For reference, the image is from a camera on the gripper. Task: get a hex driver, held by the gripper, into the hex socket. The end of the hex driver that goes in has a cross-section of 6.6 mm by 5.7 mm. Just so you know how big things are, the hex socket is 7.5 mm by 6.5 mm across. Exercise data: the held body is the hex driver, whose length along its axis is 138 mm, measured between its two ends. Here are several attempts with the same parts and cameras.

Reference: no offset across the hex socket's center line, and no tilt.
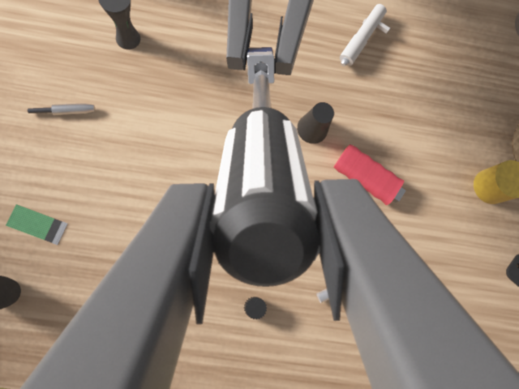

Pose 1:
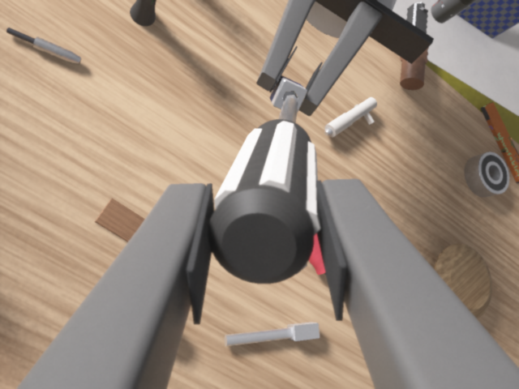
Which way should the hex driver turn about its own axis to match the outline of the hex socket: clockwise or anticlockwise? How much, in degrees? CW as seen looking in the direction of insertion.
Clockwise, 3°

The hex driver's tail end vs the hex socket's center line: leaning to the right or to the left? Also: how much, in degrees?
Left, 9°

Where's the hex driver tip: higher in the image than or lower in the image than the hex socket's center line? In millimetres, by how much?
Higher, 1 mm
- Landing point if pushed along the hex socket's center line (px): [287, 96]

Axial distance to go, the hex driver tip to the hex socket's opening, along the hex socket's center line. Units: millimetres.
Unclear when looking along the axis: probably 0 to 23 mm. A side view would settle it.

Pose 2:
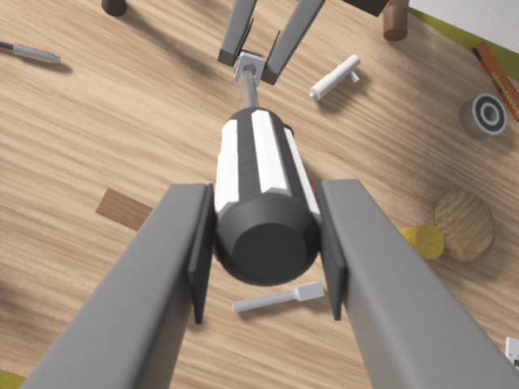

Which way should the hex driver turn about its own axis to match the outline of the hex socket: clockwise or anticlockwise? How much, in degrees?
Anticlockwise, 1°

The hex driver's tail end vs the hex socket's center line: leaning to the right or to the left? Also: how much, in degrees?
0°

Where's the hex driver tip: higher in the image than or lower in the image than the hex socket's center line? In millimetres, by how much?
Higher, 1 mm
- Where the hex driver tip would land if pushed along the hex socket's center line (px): [245, 68]

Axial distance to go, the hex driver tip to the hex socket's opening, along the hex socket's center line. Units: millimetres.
Unclear when looking along the axis: probably 12 to 36 mm. A side view would settle it.

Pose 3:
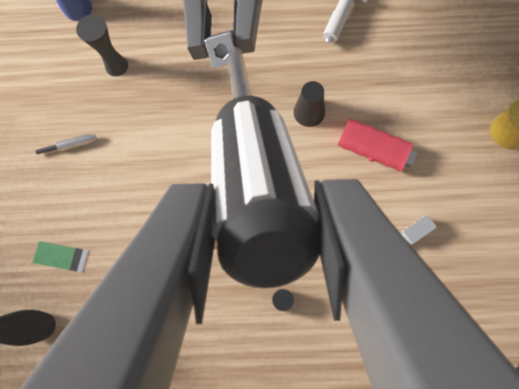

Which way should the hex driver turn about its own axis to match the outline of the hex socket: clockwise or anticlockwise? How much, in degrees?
Anticlockwise, 13°

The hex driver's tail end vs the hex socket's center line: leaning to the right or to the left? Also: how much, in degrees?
Right, 6°

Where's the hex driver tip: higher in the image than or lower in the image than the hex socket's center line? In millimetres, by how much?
Higher, 1 mm
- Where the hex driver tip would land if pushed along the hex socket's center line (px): [237, 48]

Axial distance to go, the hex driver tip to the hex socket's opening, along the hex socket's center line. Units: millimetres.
Unclear when looking along the axis: probably 8 to 32 mm. A side view would settle it.

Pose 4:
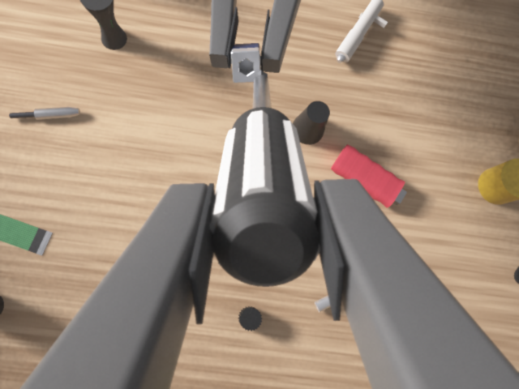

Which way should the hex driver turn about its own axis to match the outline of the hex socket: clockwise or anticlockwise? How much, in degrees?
Anticlockwise, 1°

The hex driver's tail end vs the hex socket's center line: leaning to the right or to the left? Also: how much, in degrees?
0°

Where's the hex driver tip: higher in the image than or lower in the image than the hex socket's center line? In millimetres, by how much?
Lower, 4 mm
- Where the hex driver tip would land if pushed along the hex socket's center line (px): [261, 76]

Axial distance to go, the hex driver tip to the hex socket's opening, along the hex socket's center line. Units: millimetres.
Unclear when looking along the axis: probably 0 to 11 mm. A side view would settle it.
